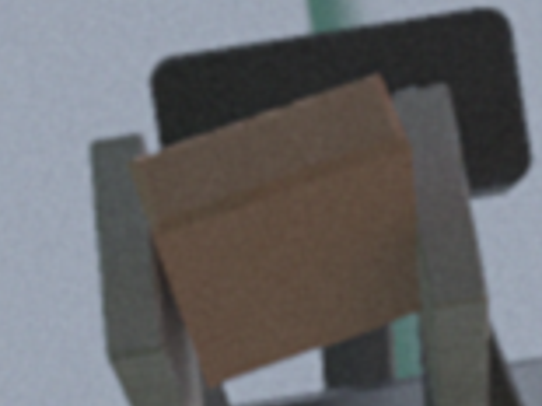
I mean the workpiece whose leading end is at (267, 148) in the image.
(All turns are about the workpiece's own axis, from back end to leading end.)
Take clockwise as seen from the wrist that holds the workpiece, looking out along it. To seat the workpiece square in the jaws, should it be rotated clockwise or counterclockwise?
Counterclockwise
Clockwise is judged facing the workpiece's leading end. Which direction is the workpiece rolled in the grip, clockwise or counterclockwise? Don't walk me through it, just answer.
Counterclockwise
